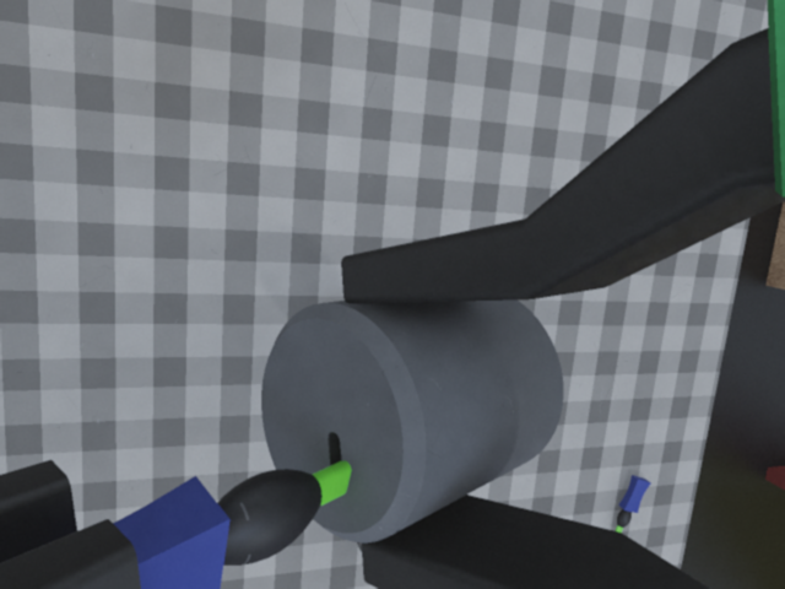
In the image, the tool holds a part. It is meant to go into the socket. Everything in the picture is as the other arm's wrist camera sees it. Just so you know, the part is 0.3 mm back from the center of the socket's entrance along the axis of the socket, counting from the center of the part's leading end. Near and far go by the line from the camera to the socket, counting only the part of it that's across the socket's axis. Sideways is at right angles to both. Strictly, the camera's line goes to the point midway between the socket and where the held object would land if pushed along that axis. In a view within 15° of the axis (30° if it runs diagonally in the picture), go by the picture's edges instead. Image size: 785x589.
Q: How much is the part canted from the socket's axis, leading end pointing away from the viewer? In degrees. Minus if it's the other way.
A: -4.1

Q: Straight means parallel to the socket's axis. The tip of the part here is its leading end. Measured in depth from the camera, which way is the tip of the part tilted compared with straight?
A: Toward the camera

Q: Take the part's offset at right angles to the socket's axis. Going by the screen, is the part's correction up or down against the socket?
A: The correction is up on the screen.

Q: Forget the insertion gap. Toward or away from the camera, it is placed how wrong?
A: Too much toward the camera

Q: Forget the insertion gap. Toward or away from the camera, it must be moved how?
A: Away from the camera

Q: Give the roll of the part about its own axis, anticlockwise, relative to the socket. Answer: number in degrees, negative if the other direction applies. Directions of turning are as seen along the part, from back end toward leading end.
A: -29.5

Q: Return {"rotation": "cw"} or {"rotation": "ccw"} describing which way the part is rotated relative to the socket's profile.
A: {"rotation": "cw"}
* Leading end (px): [344, 477]
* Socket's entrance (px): [335, 453]
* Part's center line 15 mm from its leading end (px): [241, 526]
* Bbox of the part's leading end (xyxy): [337, 459, 351, 493]
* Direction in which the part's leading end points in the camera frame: [0.71, -0.15, 0.69]
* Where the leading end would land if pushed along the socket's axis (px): [346, 476]
